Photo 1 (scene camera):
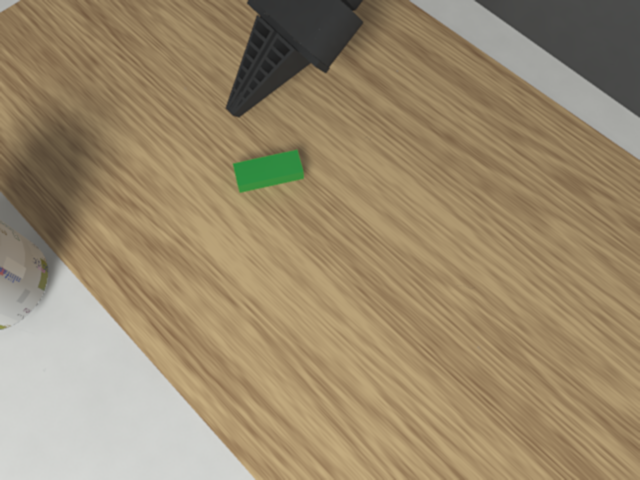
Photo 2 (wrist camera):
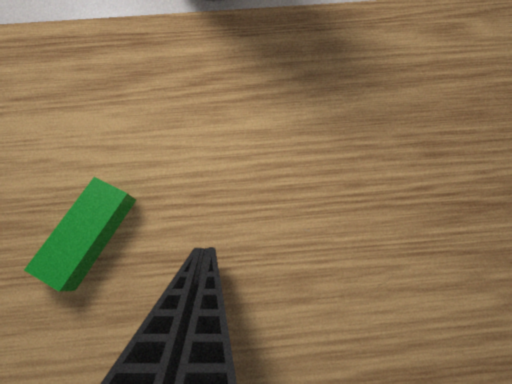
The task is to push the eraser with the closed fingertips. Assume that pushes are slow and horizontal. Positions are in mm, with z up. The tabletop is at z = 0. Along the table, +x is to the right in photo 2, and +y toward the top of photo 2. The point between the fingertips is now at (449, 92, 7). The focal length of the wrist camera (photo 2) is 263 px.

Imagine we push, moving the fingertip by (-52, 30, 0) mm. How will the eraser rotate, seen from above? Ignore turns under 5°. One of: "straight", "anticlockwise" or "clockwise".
anticlockwise

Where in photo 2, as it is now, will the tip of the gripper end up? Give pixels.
(111, 197)

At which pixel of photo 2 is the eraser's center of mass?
(85, 231)
